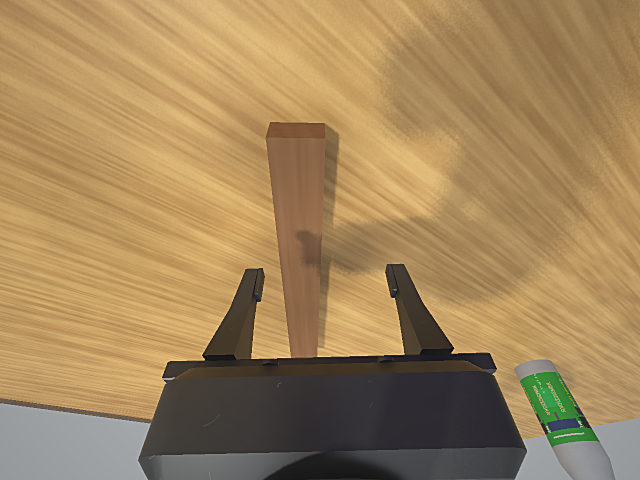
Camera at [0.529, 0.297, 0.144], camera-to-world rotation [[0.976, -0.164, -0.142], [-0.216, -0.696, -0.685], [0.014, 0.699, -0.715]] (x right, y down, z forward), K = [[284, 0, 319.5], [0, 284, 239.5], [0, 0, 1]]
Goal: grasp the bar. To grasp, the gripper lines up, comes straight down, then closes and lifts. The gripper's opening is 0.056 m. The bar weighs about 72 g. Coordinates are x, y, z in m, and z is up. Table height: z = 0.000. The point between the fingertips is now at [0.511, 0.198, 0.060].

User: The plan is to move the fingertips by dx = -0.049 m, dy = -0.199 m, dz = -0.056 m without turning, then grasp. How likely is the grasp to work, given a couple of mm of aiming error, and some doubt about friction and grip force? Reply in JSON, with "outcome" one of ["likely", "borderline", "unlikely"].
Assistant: {"outcome": "borderline"}

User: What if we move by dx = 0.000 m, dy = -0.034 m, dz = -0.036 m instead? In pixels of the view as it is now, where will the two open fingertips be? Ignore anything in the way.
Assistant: [289, 260] and [378, 258]

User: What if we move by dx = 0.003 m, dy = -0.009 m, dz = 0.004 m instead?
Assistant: [275, 288] and [395, 284]

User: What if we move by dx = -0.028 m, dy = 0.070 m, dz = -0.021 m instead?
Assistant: [129, 118] and [284, 112]
